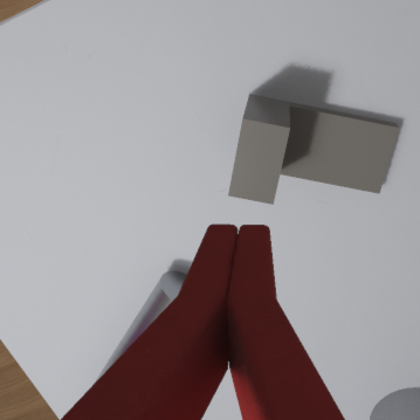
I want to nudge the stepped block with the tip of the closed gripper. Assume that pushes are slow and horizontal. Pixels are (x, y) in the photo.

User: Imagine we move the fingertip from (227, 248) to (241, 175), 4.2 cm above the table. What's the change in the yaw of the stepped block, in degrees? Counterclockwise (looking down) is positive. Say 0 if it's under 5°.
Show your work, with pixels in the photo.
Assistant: In the photo, it goes mostly up.
The center of mass is at (286, 146). Projected to the push's height, it's at (286, 156).
The push's line passes left of the center of mass.
Pushing up, left of the center of mass, turns it clockwise.
Answer: -12
